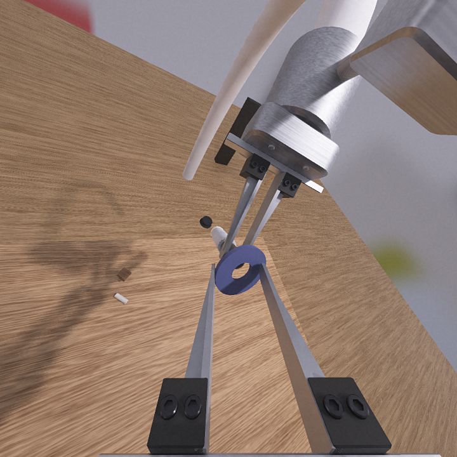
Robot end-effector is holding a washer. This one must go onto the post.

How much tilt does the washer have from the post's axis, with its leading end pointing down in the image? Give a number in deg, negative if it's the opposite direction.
-15.2
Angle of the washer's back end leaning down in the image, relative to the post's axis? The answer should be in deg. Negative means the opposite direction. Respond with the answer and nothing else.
+15.2
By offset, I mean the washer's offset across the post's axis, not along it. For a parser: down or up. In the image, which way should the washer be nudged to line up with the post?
up
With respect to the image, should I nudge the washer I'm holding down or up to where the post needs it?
up
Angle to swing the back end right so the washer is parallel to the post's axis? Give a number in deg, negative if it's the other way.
-15.1
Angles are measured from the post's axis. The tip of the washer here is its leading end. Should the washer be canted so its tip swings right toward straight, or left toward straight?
Right
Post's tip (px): [237, 261]
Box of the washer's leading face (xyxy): [213, 244, 263, 291]
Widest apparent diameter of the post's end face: 14 px
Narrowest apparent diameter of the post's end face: 13 px
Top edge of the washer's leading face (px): [244, 244]
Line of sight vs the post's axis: 25.0°
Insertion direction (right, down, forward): [-0.15, -0.17, 0.97]
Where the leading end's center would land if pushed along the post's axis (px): [237, 265]
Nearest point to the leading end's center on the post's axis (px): [239, 265]
